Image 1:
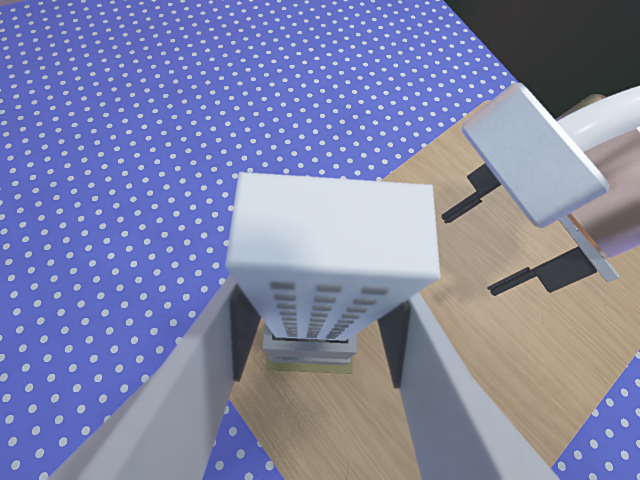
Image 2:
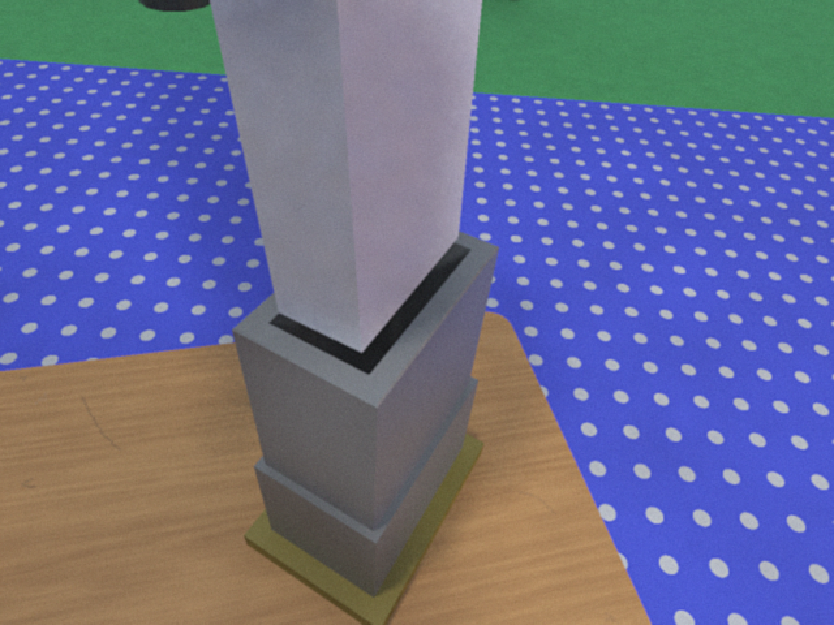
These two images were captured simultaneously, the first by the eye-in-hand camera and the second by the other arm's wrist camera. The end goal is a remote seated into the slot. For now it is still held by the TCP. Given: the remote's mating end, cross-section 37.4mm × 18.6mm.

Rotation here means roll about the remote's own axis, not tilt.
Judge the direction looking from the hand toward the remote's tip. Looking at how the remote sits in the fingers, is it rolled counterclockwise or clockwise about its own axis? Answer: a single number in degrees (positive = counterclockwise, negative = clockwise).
0
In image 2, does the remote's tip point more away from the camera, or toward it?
Away
